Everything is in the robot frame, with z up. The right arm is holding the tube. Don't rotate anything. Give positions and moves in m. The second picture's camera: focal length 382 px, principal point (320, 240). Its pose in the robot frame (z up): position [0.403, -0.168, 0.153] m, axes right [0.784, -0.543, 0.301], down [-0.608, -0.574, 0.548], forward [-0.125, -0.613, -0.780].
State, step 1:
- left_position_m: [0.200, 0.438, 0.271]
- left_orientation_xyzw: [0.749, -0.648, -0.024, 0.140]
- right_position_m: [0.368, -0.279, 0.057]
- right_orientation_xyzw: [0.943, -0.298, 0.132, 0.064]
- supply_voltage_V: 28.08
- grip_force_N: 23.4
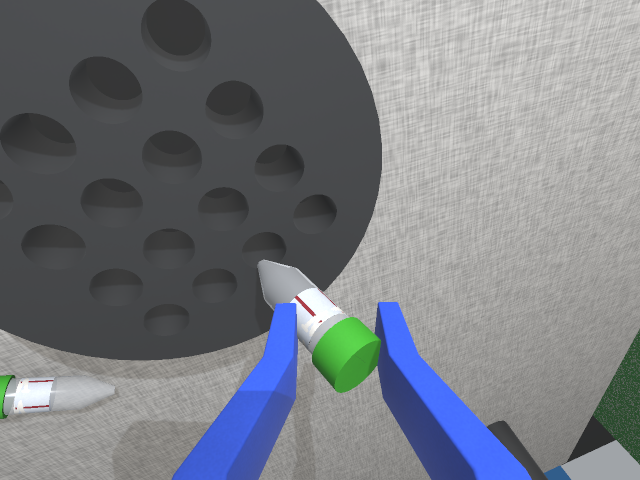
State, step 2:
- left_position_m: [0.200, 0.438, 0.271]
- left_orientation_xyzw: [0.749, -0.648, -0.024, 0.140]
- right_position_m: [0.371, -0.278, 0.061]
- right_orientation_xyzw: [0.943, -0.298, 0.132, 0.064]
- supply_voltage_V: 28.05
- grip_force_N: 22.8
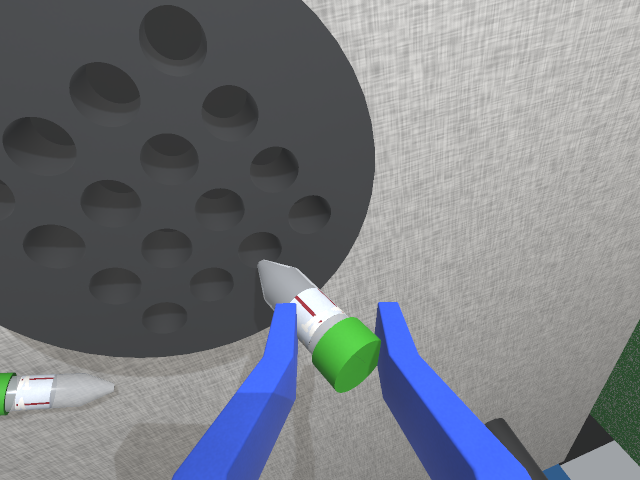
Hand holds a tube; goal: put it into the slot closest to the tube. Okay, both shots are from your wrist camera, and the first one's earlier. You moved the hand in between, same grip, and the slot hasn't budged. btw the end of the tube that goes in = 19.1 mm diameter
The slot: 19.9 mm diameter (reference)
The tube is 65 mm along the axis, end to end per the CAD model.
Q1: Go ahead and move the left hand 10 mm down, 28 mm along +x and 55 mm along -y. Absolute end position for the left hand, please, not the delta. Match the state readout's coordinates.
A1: [0.228, 0.383, 0.261]
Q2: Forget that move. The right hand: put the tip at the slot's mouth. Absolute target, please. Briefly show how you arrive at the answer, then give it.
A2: Now at [0.371, -0.278, 0.061]
Move by [0.003, 0.003, -0.005]
x: 0.371 + 0.003 = 0.374
y: -0.278 + 0.003 = -0.275
z: 0.061 - 0.005 = 0.056
=> [0.374, -0.275, 0.056]
